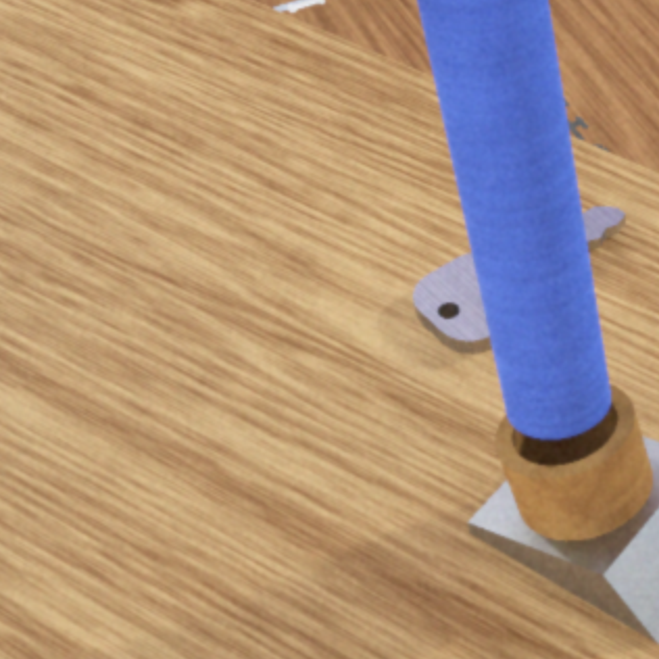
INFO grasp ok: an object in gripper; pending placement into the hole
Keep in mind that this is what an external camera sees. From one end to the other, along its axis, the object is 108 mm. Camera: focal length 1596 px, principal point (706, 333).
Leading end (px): (558, 403)
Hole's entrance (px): (564, 427)
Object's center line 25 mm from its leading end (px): (534, 272)
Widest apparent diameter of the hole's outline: 109 px
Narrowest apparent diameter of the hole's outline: 70 px
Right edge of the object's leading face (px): (610, 390)
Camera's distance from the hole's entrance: 24.7 cm
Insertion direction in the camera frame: [0.18, 0.76, 0.62]
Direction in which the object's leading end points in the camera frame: [0.08, 0.78, 0.63]
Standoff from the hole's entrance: 4.0 mm
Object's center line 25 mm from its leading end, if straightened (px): (516, 275)
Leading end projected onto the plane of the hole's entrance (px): (565, 422)

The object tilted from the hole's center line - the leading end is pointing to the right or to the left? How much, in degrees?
Left, 6°

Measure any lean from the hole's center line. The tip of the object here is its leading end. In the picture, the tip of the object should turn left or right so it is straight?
right
